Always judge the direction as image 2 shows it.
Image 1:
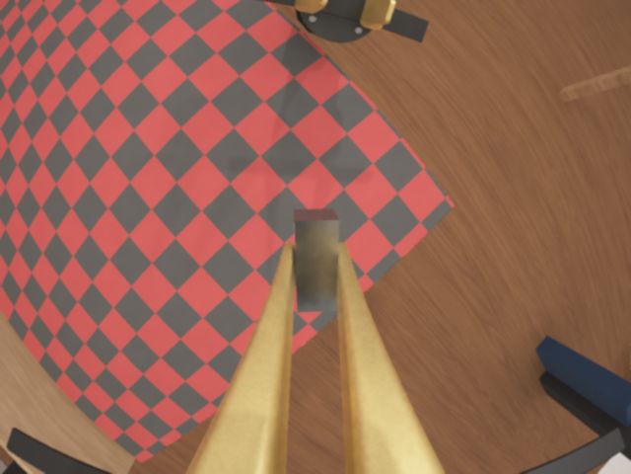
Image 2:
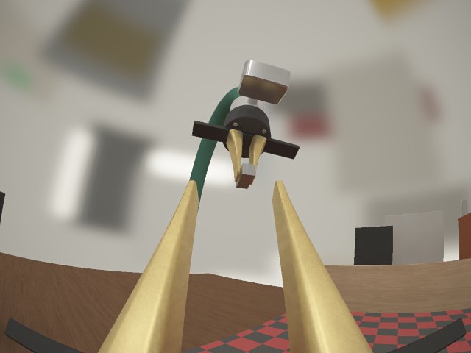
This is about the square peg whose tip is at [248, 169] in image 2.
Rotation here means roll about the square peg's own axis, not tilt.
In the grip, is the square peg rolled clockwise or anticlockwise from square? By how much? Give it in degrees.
5 degrees anticlockwise
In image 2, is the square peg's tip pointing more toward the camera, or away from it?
Toward
